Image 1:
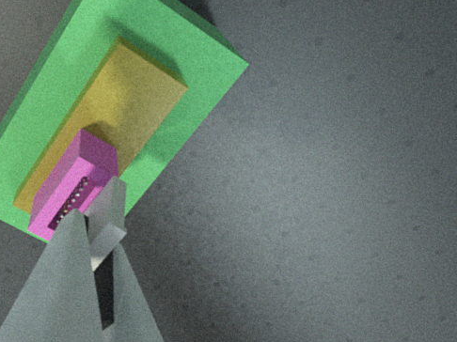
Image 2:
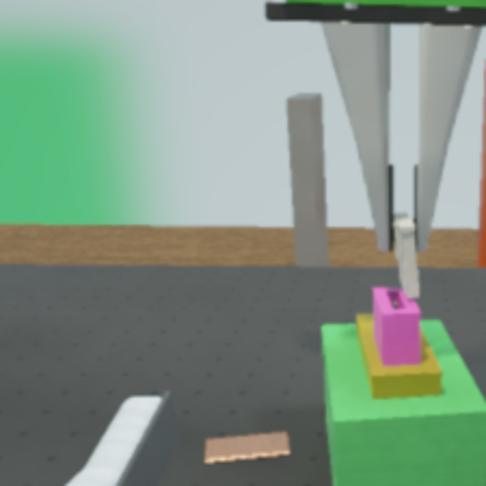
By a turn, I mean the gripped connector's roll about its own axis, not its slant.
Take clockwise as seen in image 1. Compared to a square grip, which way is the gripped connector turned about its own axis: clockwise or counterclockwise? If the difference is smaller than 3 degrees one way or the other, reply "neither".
counterclockwise
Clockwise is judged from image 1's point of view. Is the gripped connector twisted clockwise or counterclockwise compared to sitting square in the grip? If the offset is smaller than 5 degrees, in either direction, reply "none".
counterclockwise
